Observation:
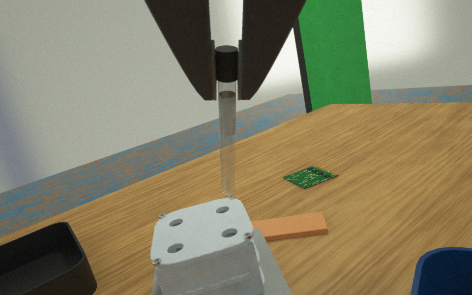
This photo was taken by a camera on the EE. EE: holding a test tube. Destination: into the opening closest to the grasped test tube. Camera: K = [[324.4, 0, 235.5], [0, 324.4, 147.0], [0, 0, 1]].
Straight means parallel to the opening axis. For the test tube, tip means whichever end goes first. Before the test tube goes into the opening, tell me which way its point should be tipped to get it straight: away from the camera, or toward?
Toward
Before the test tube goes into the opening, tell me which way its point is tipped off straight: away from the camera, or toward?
Away
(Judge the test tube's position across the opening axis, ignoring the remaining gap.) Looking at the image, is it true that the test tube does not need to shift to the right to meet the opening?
Yes
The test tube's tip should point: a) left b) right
b
